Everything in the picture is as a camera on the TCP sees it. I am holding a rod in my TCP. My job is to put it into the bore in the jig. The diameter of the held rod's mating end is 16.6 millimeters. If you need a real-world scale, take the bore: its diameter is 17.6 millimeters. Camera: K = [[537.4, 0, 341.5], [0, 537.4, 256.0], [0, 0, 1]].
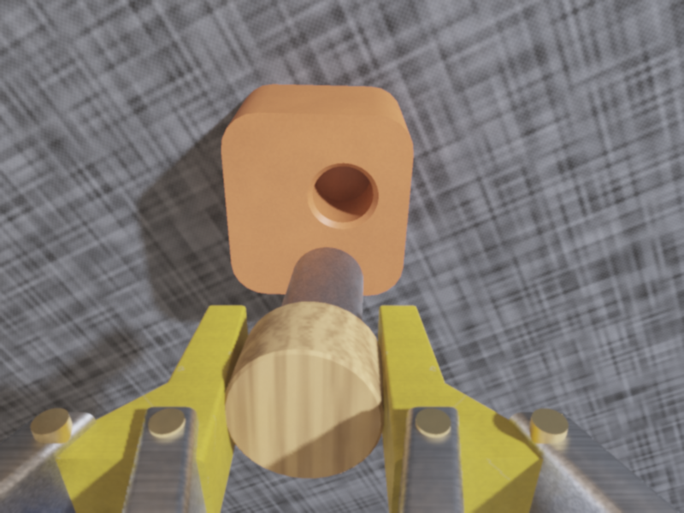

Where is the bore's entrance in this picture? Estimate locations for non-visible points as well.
(343, 197)
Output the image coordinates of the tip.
(327, 280)
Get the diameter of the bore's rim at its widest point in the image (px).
61 px
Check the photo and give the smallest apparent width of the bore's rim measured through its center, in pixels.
56 px
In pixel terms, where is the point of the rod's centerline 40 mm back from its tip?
(307, 389)
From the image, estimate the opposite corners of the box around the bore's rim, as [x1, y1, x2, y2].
[312, 168, 373, 224]
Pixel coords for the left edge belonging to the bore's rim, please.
(312, 196)
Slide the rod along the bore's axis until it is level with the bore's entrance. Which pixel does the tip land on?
(330, 212)
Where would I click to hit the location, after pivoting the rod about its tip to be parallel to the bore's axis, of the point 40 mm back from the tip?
(322, 408)
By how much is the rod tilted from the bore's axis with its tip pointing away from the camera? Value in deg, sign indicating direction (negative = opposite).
6
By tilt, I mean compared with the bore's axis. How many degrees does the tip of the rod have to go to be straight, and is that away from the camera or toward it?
6°, toward the camera
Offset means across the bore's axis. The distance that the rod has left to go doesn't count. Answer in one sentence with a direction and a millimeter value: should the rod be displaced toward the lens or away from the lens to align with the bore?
It should be displaced 4.9 mm toward the lens.
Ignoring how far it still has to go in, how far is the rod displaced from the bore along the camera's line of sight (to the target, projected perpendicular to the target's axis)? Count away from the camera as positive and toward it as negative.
+4.9 mm
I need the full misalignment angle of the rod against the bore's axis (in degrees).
7°
